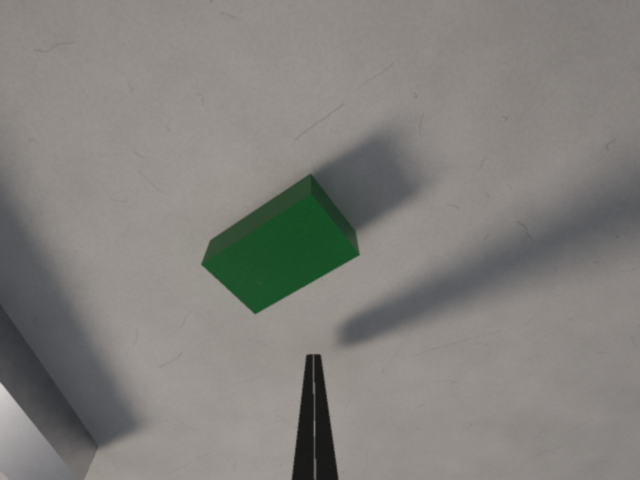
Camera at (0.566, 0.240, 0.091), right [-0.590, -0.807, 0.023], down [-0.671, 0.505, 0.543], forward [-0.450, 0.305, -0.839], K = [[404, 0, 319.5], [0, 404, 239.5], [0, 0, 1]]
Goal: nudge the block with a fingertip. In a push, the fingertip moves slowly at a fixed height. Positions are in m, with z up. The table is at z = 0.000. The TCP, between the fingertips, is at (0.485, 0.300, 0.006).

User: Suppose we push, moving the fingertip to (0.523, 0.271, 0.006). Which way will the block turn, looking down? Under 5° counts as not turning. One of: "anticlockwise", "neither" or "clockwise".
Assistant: anticlockwise
